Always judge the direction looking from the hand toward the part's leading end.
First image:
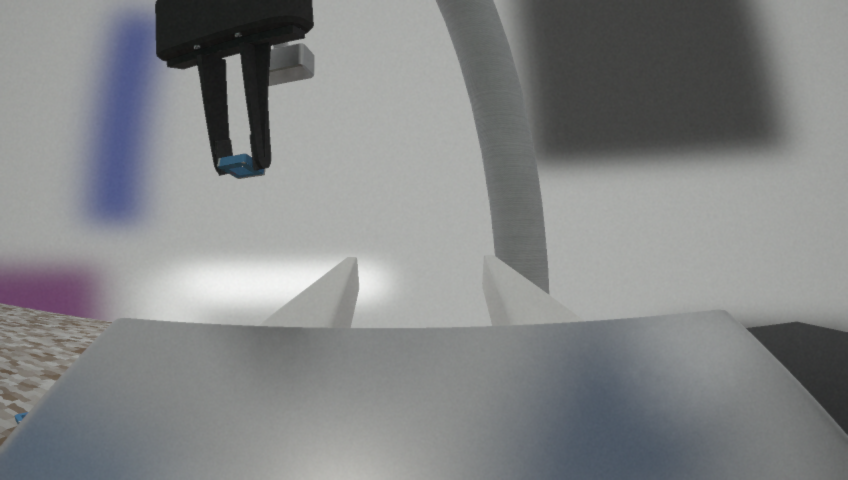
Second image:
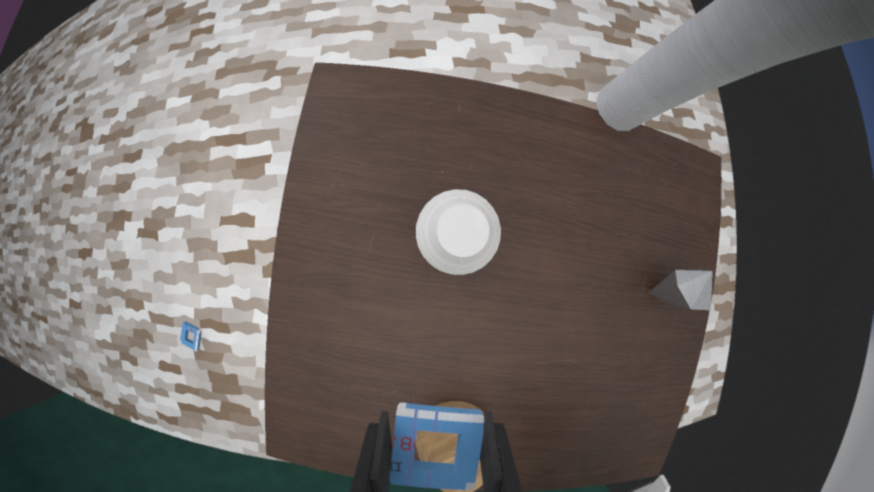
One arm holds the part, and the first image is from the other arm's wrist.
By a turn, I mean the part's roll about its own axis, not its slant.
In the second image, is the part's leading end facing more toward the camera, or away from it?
away

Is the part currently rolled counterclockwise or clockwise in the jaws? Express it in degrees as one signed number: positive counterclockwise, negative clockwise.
-6

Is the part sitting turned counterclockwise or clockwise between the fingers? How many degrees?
6 degrees clockwise
